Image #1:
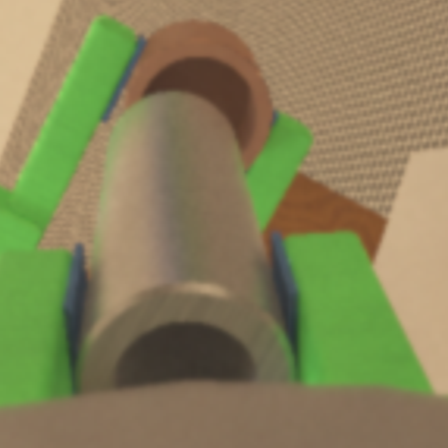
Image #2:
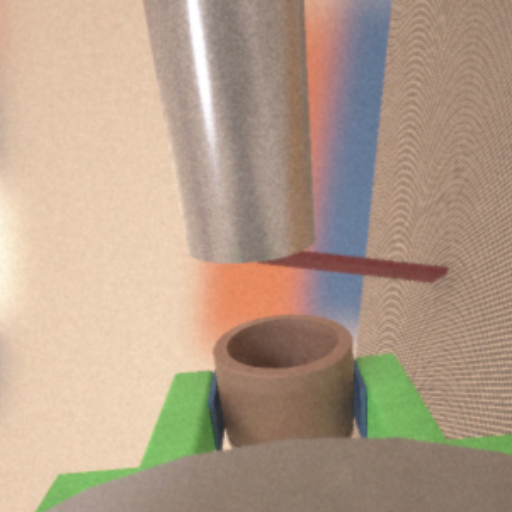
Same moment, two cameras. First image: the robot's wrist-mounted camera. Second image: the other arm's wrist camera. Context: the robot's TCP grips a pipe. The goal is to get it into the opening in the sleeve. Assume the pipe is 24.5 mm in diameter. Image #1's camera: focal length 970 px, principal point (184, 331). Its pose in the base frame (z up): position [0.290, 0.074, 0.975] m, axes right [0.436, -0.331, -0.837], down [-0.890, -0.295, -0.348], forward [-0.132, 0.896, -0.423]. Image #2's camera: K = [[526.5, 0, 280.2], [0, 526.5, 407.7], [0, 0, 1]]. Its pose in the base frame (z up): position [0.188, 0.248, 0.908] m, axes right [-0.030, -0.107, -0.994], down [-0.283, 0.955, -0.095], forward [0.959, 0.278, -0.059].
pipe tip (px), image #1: (172, 157)
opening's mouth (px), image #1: (197, 117)
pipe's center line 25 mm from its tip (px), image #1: (175, 204)
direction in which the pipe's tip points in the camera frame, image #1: [-0.03, -0.46, 0.89]
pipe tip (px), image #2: (251, 243)
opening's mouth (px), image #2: (282, 341)
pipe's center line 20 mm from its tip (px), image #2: (238, 125)
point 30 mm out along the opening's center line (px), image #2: (269, 198)
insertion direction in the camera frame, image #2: [0.08, 0.84, 0.54]
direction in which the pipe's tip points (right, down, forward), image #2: [0.08, 0.84, 0.54]
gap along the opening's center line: 23.1 mm
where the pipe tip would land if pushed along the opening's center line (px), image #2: (263, 351)
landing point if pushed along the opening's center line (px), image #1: (171, 124)

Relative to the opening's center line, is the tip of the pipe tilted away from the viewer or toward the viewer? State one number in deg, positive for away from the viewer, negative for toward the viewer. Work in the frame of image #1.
0

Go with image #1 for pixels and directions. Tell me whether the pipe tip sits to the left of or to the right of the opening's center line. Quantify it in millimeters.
5.7 mm left

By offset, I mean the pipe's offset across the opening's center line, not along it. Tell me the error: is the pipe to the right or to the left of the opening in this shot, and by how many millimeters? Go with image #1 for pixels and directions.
To the left, 5.7 millimeters

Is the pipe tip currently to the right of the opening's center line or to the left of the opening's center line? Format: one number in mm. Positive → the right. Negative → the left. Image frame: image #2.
-4.3
